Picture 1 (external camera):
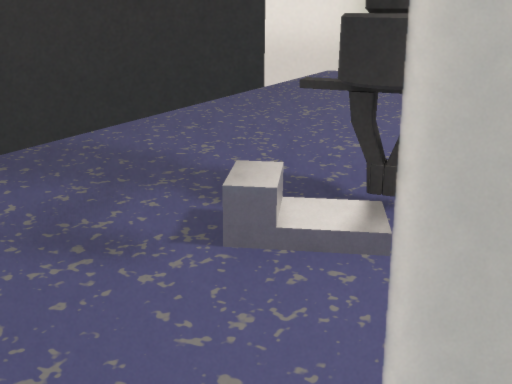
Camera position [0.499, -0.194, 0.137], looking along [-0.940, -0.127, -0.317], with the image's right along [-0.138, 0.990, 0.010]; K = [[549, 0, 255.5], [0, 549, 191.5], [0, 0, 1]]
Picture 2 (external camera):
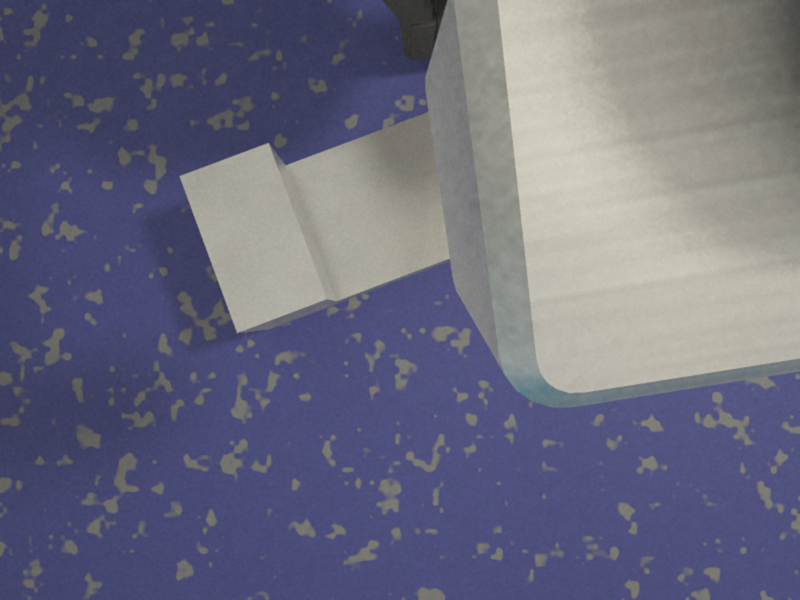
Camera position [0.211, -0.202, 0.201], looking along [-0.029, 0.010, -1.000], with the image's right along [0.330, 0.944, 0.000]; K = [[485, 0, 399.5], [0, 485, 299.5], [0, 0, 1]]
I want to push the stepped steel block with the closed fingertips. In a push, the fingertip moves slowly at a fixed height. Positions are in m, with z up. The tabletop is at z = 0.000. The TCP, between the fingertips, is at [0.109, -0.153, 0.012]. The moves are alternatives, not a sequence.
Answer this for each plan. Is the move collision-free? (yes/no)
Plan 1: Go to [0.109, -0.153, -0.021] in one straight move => no
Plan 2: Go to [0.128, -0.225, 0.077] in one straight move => yes
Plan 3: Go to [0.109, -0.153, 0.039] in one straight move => yes
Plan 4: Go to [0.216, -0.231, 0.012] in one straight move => no
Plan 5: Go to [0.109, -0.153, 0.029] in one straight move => yes
